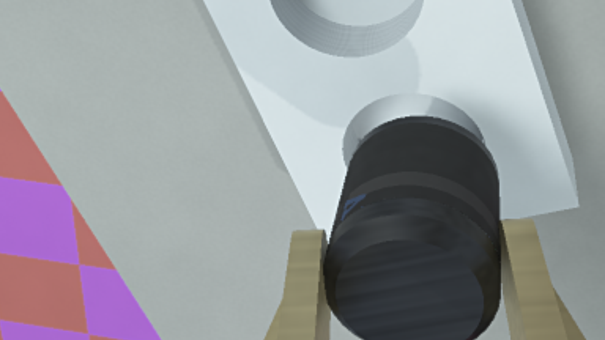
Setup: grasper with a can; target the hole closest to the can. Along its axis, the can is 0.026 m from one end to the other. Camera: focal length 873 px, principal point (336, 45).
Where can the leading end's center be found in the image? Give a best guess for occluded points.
(423, 173)

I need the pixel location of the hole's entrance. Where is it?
(413, 154)

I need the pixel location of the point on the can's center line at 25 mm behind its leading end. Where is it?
(409, 291)

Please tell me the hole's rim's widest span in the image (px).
145 px

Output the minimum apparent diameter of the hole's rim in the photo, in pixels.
116 px

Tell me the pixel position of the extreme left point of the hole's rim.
(342, 145)

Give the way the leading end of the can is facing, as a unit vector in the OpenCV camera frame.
[0.16, -0.43, 0.89]

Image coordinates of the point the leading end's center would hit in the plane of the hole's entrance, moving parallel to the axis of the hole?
(428, 127)

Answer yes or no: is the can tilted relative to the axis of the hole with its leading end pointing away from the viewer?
Yes

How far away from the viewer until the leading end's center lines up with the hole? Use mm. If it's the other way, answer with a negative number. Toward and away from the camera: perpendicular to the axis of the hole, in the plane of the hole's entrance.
+5.5

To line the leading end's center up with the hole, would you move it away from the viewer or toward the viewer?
Away

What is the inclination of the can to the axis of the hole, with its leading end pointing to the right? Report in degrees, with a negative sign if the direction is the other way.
+1

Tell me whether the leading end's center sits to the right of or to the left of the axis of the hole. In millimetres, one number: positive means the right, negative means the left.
+1.8

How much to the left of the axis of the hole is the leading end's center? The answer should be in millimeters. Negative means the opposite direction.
-1.8
